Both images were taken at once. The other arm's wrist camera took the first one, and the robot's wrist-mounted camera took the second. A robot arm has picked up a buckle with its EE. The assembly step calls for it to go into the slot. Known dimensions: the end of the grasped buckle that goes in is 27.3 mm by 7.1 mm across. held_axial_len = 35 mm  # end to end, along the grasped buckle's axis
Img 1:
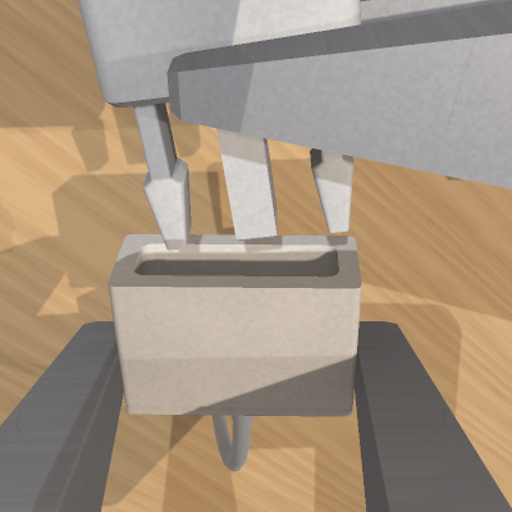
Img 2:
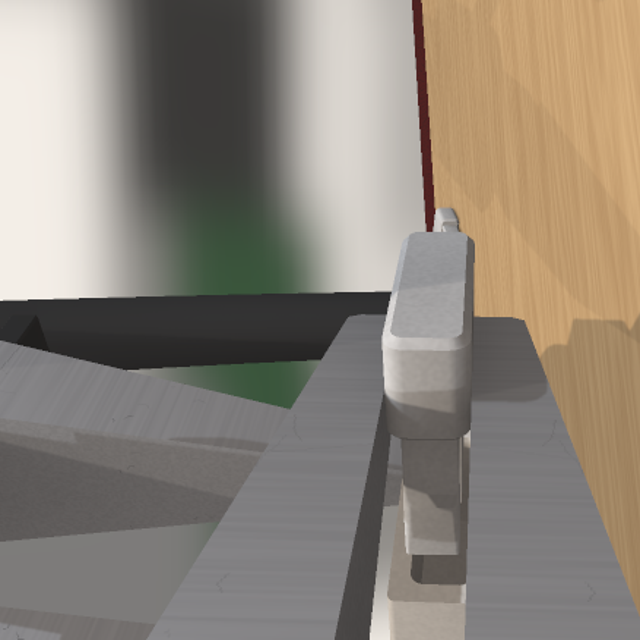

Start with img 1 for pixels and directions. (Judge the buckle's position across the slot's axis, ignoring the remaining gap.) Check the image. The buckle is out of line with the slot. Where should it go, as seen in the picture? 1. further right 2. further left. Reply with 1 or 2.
2

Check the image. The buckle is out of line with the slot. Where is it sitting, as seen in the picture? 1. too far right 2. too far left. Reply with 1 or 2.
1

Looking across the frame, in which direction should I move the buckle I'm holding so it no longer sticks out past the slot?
To the left.

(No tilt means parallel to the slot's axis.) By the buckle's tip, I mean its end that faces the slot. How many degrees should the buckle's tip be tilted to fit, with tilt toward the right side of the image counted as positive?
-7°

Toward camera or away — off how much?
1.2 mm toward the camera.

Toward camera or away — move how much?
1.2 mm away from the camera.
